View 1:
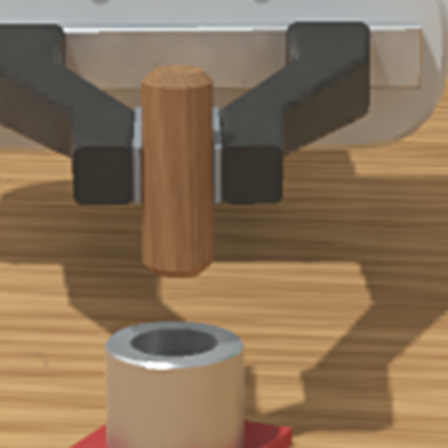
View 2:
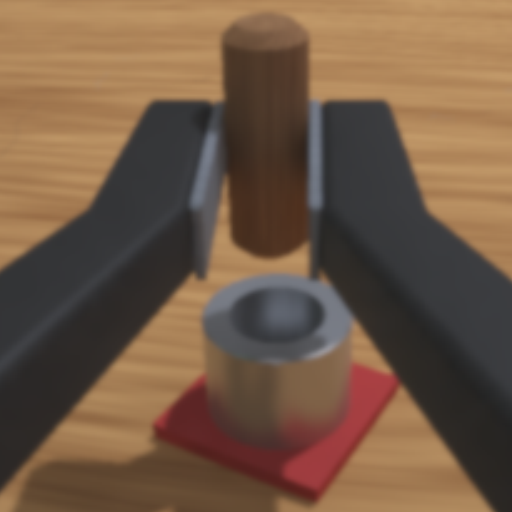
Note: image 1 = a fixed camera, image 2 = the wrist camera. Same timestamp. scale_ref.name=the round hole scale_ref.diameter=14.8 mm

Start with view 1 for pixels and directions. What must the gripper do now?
It's lined up and straight, so guide it straight in.
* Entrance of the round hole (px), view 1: [174, 342]
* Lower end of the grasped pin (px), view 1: [178, 271]
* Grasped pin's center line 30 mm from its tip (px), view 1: [177, 93]
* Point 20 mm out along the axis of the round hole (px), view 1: [173, 226]
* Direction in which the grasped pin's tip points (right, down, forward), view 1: [0.01, 0.97, 0.26]
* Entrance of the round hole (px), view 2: [277, 313]
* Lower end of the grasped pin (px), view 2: [270, 245]
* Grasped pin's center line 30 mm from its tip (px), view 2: [265, 50]
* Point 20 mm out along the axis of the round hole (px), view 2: [274, 199]
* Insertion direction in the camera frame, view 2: [0.00, 0.90, 0.44]
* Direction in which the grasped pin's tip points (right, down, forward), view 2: [0.00, 0.90, 0.44]
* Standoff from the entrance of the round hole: 12 mm
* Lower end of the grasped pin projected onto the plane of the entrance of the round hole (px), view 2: [272, 313]
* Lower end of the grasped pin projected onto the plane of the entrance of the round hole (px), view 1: [178, 342]
